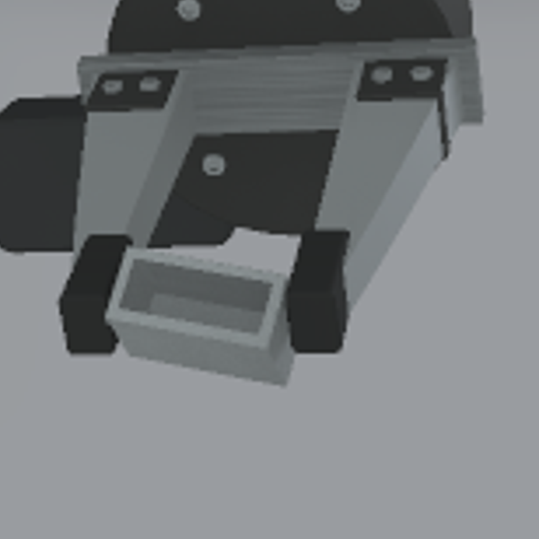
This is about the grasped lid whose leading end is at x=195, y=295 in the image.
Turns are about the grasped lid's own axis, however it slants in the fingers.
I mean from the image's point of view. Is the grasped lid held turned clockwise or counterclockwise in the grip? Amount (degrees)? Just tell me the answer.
12 degrees clockwise
